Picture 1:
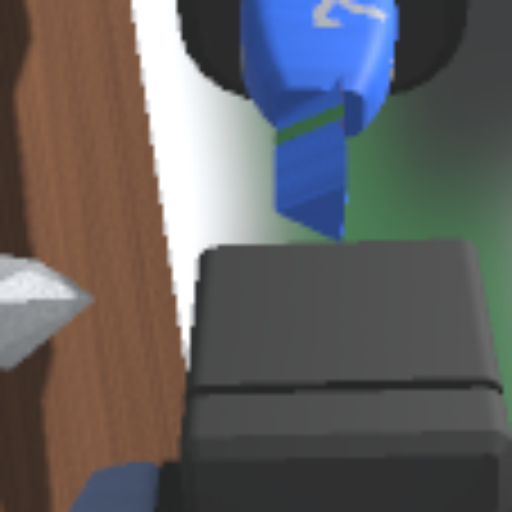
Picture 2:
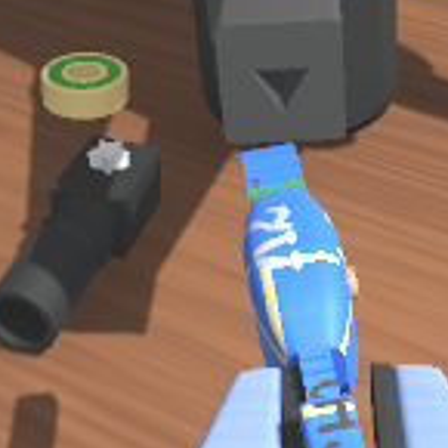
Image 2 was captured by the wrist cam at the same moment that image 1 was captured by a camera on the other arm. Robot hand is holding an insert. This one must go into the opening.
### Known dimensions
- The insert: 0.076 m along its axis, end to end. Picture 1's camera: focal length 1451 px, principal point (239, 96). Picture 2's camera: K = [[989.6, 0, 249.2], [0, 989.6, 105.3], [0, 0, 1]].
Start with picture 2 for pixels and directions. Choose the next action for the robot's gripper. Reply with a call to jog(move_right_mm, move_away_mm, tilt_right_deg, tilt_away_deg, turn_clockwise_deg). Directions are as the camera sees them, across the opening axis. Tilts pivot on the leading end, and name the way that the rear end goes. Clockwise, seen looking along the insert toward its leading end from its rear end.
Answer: jog(1.5, -1.6, -8, 1, 5)
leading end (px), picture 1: (321, 214)
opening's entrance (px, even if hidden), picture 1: (340, 345)
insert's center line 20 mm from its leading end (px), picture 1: (318, 94)
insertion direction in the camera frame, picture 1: [-0.04, 0.49, -0.87]
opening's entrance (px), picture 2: (281, 84)
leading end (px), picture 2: (269, 160)
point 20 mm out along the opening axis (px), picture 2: (279, 143)
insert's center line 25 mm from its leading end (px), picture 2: (290, 256)
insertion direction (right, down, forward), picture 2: [0.04, -0.48, 0.88]
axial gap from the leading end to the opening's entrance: 22.6 mm
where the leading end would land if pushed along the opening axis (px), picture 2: (272, 91)
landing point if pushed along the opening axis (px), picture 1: (324, 360)
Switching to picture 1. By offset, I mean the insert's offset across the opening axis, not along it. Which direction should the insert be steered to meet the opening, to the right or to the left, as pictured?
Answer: It should be steered to the right.
